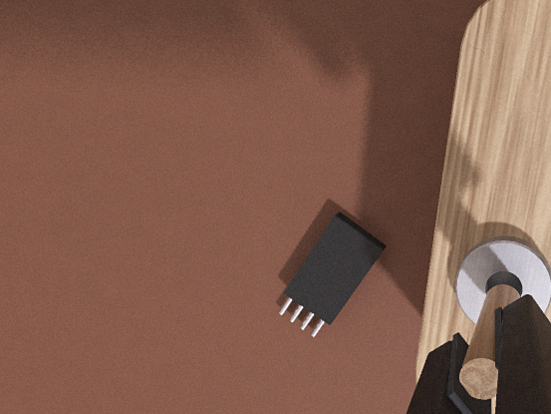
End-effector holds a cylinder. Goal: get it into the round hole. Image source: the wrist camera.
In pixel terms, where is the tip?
[503, 301]
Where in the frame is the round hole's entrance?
[503, 289]
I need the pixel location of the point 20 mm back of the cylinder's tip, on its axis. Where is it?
[492, 341]
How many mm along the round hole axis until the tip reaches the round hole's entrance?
4 mm
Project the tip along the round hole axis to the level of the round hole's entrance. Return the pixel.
[504, 294]
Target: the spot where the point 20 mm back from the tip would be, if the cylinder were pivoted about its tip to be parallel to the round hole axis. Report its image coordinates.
[497, 338]
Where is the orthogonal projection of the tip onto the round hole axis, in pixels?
[502, 296]
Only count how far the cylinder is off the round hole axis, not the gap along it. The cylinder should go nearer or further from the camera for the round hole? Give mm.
Nearer, 1 mm.
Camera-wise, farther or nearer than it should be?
Farther
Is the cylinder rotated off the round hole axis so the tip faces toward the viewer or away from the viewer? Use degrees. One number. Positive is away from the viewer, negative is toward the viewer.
-2
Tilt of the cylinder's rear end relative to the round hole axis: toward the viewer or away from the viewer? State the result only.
Away
